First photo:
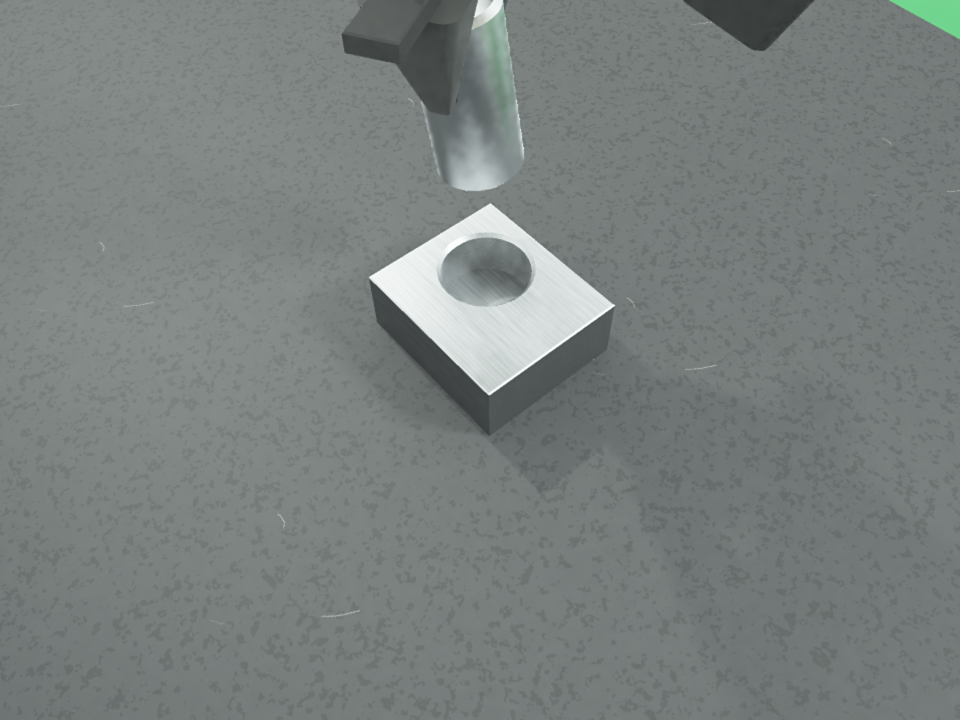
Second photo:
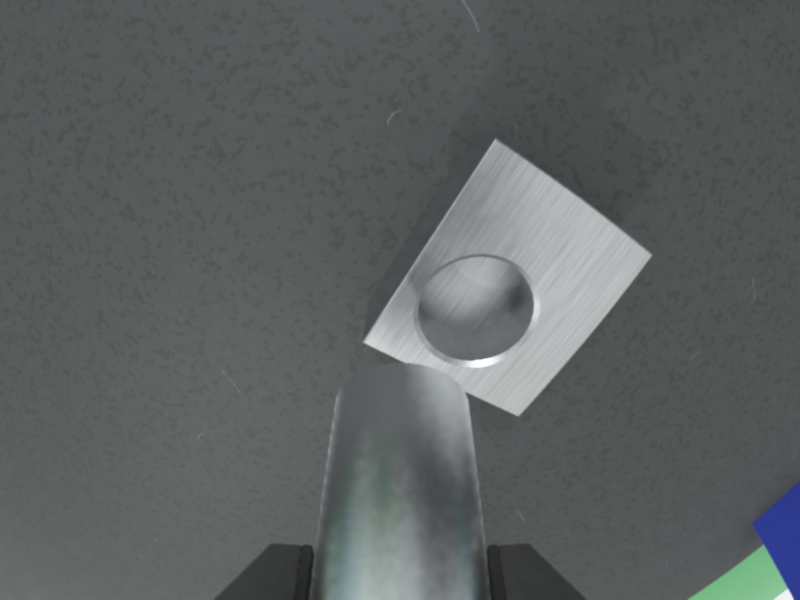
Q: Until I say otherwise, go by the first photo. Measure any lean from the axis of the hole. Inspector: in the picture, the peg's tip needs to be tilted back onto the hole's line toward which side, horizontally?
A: Left
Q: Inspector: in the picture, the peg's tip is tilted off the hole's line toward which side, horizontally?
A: Right
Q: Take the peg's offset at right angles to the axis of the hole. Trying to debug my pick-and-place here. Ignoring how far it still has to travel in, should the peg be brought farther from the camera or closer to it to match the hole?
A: Closer
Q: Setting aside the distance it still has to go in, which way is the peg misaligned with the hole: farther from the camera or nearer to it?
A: Farther
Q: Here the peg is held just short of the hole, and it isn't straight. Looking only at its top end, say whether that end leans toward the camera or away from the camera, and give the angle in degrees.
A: Away from the camera, 3°
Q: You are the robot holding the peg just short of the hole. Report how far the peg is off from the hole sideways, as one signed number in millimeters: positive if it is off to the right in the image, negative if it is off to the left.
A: -1.0 mm
